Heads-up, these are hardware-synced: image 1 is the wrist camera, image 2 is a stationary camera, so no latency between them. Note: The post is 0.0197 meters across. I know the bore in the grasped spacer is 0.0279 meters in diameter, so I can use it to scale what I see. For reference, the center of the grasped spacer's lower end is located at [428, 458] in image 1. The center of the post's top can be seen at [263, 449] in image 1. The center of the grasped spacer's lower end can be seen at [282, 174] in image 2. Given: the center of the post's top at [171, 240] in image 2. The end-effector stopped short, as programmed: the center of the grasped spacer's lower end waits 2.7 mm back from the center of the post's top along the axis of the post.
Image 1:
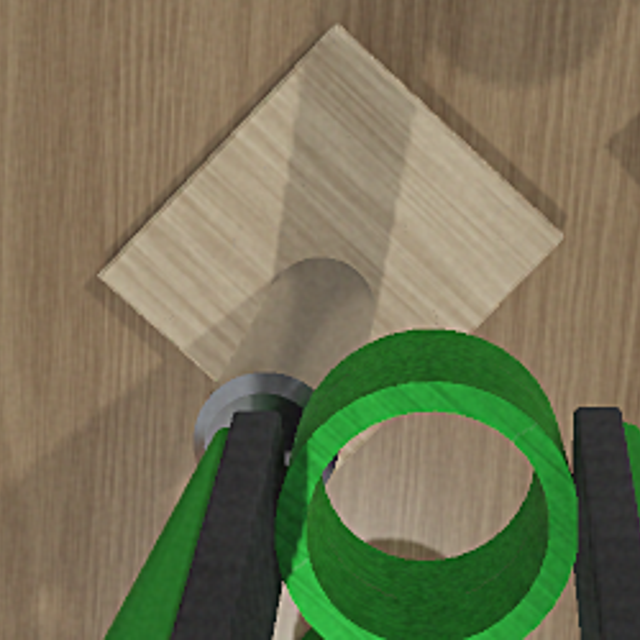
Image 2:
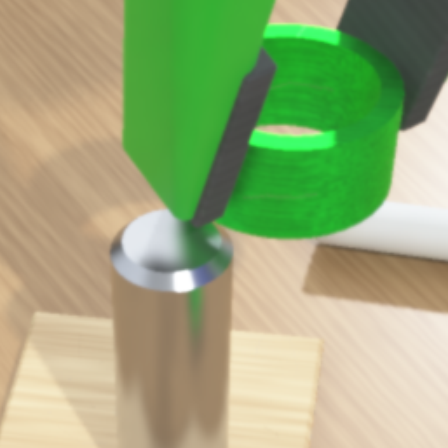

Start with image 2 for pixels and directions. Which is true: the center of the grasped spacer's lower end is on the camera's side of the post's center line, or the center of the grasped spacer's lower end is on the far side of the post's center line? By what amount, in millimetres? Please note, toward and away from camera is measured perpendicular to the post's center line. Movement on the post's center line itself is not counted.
13.5 mm to the far side
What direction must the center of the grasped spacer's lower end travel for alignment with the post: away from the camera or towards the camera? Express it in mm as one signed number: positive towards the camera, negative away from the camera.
13.5
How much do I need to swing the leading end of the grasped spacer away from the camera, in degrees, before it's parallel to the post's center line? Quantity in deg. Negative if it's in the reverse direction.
2.3
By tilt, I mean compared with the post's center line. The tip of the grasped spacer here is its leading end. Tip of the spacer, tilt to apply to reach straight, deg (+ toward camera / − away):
-2.3°
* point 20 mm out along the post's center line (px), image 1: [227, 536]
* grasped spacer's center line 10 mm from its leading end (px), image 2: [287, 122]
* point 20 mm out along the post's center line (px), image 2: [171, 137]
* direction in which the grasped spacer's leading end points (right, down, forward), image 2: [0.01, 0.69, 0.72]
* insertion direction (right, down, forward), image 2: [0.05, 0.67, 0.74]
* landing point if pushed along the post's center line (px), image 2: [282, 188]
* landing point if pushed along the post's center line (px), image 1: [429, 447]
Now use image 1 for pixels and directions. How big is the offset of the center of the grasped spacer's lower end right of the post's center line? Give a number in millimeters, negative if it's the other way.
21.3
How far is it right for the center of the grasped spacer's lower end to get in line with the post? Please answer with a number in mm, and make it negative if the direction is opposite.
-21.3
